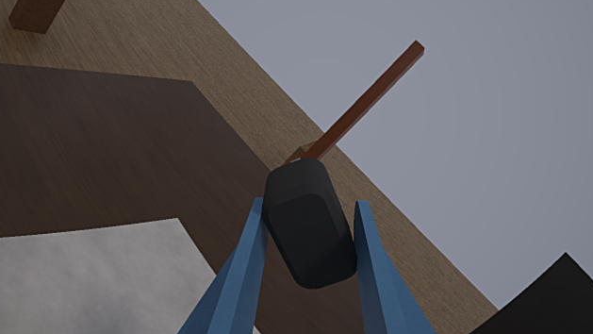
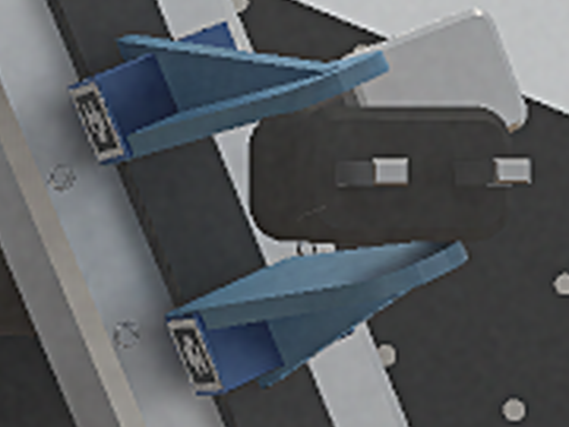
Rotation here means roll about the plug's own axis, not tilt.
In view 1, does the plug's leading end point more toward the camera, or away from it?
Away

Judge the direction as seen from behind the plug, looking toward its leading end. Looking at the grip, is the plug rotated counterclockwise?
Yes

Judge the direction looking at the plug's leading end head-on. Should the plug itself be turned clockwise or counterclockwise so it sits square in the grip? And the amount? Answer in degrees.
Counterclockwise, 22°

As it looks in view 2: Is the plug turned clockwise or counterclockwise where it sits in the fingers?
Clockwise

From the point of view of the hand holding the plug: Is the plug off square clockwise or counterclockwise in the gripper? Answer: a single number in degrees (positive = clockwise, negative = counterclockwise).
-22
